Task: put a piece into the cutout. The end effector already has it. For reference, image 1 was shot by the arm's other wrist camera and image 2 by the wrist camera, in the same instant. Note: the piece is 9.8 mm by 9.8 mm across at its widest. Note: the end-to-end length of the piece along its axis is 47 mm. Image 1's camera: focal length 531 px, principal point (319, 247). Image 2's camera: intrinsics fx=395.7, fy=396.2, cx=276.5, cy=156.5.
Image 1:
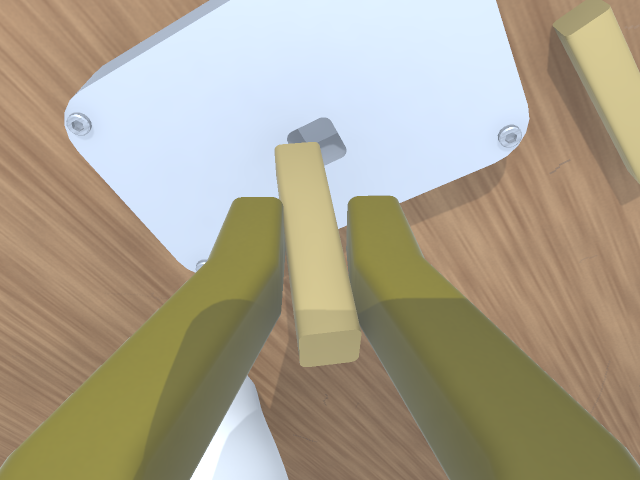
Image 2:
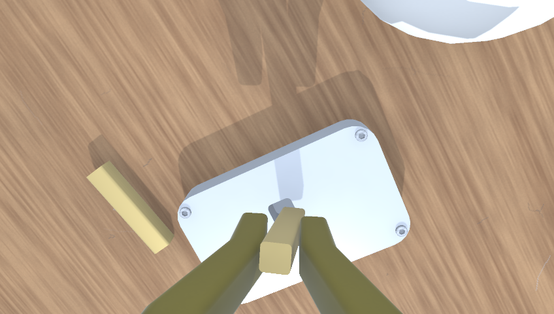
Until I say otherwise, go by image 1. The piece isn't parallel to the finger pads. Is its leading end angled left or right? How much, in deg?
Left, 7 deg
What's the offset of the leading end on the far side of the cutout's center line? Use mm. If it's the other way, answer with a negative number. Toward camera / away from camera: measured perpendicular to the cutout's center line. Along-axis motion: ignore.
0.5
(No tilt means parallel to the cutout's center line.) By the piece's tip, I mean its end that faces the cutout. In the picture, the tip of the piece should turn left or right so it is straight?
right
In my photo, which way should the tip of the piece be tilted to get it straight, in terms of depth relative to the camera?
Away from the camera
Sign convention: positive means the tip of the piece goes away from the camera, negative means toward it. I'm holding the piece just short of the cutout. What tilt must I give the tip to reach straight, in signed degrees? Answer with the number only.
9
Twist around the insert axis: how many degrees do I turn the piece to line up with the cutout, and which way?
28°, counterclockwise
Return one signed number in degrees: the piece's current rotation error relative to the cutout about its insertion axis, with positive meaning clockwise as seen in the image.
28
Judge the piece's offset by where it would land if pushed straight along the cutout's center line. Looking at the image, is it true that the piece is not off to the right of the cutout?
Yes
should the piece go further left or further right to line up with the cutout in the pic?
further right
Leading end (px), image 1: (297, 161)
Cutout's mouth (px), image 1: (317, 145)
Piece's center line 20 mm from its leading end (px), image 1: (308, 226)
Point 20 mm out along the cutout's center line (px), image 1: (316, 192)
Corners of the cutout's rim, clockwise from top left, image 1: (283, 135), (327, 114), (349, 154), (307, 173)
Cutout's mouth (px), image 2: (283, 212)
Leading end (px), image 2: (293, 218)
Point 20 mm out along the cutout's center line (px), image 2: (282, 233)
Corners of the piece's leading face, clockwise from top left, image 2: (282, 206), (305, 208), (303, 231), (280, 228)
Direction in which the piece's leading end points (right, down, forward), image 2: [0.15, -0.10, 0.98]
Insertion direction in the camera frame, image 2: [0.02, -0.27, 0.96]
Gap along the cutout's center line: 6.9 mm
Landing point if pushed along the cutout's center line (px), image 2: (292, 212)
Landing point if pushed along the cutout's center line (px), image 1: (298, 146)
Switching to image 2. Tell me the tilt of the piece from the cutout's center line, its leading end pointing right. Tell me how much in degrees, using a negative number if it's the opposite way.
7
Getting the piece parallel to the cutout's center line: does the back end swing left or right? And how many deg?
Right, 7 deg
